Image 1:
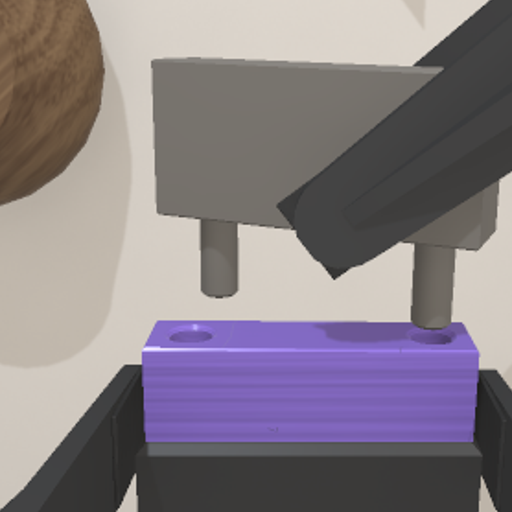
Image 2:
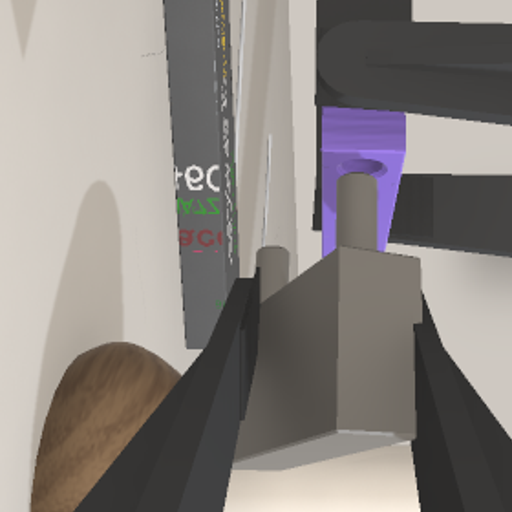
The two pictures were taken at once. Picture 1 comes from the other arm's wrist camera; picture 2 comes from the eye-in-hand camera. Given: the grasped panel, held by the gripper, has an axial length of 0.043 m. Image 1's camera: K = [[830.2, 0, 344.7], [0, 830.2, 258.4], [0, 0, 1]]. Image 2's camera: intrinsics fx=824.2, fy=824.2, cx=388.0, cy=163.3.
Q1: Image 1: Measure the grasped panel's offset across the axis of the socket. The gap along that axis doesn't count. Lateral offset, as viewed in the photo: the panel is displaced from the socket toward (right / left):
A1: Right
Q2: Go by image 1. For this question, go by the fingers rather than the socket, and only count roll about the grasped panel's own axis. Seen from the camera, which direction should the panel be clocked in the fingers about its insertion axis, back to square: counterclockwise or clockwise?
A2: counterclockwise
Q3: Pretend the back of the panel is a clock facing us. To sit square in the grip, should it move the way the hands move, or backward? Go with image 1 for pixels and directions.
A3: It should move backward, 23°.
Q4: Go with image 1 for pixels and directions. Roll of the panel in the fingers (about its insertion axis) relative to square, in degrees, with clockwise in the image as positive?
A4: 23°
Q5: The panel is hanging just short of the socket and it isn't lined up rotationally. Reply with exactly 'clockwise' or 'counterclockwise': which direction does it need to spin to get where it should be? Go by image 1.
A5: counterclockwise
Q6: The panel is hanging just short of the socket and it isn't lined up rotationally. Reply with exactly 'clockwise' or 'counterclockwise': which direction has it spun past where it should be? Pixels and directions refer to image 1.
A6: clockwise
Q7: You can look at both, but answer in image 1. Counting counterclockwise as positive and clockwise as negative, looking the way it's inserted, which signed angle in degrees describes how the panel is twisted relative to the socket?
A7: -23°
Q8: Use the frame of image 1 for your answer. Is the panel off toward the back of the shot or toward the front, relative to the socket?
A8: Toward the back
